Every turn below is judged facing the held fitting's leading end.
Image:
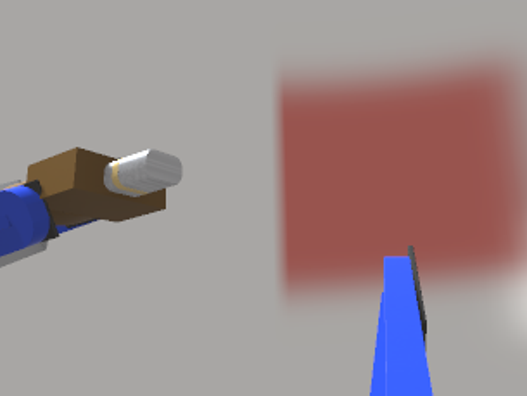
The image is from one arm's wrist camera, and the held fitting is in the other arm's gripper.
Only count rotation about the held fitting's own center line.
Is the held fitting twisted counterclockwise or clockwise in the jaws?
clockwise
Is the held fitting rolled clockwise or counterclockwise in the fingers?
clockwise
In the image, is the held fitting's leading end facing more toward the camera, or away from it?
toward
